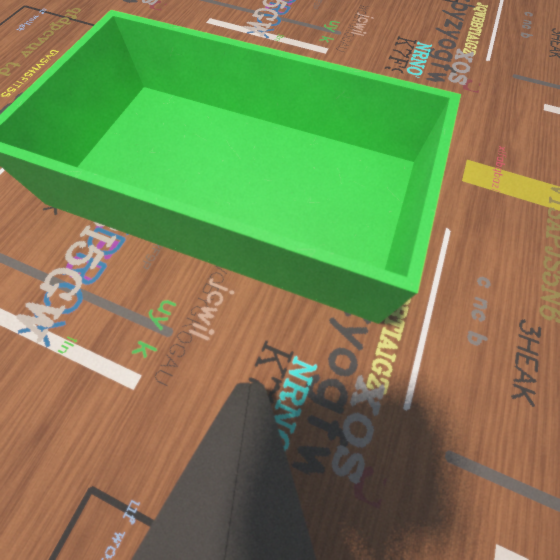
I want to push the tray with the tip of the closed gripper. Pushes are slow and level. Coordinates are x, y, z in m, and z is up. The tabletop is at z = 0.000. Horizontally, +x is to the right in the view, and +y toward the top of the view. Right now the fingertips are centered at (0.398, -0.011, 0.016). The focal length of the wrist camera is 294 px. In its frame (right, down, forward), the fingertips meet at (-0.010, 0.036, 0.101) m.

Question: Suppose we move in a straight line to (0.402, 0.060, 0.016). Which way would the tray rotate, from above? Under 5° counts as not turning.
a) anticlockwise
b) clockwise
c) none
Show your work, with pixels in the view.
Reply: The push goes from (250, 386) to (266, 212).
In the view, it goes mostly up.
The center of mass is at (235, 164).
The push's line passes right of the center of mass.
Pushing up, right of the center of mass, turns it counterclockwise.
Answer: a
